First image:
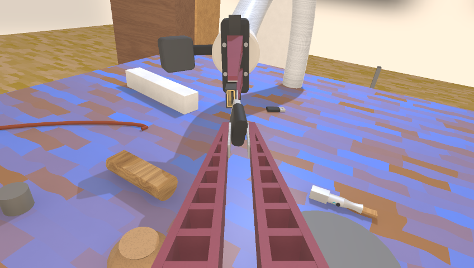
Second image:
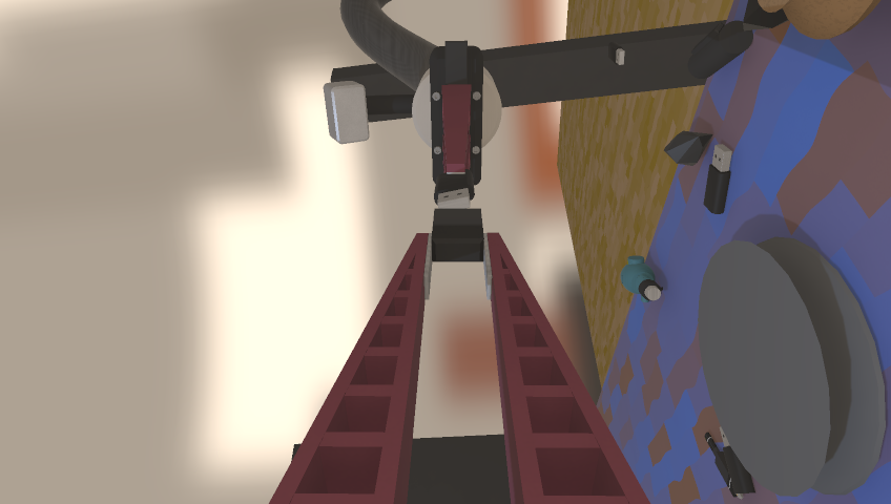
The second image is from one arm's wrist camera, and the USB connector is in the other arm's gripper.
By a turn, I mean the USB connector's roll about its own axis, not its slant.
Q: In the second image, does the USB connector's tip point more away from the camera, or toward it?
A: Toward
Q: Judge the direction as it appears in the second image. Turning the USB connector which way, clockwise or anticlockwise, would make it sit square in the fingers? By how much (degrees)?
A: Clockwise, 12°
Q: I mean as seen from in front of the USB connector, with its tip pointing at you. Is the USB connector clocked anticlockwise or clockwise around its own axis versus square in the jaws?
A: Anticlockwise
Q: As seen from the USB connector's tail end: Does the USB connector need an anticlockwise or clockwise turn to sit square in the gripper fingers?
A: Anticlockwise
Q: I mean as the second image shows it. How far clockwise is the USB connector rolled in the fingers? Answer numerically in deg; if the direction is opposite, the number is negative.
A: -12
